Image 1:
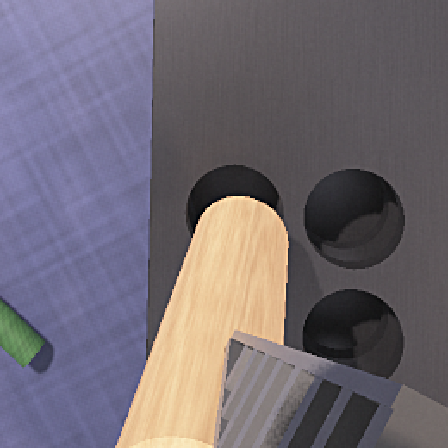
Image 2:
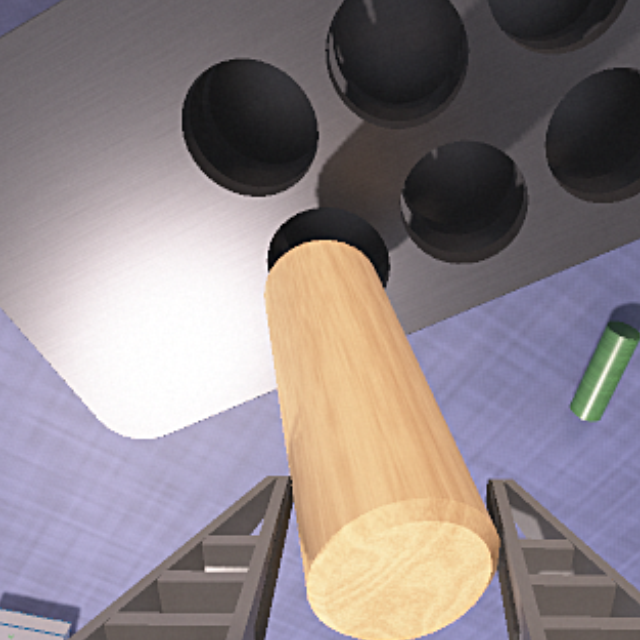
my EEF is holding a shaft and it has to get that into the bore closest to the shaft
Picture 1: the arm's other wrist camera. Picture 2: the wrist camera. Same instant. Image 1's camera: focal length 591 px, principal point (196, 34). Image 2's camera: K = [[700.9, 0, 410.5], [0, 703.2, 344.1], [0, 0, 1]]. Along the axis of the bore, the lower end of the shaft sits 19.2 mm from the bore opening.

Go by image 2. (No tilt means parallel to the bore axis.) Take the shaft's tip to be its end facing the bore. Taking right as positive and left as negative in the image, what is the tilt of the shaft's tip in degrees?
-13°

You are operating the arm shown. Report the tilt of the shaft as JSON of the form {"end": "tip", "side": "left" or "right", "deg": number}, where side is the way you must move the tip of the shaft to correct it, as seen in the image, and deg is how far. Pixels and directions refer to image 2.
{"end": "tip", "side": "right", "deg": 13}

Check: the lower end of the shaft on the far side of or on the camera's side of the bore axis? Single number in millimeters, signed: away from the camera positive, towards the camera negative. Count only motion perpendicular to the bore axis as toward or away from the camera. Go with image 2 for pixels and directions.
-3

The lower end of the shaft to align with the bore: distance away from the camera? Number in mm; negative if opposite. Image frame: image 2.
3
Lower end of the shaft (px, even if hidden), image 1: (242, 236)
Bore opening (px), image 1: (234, 214)
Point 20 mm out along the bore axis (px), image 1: (234, 232)
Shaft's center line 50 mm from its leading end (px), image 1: (218, 355)
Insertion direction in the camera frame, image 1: [0.07, 0.04, 1.00]
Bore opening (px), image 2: (328, 266)
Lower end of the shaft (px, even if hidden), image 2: (321, 290)
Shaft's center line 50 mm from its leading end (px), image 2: (359, 417)
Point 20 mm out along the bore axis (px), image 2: (321, 301)
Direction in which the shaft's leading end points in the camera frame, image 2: [-0.24, -0.51, 0.83]
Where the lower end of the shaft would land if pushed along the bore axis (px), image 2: (328, 256)
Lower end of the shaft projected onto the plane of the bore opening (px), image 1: (241, 218)
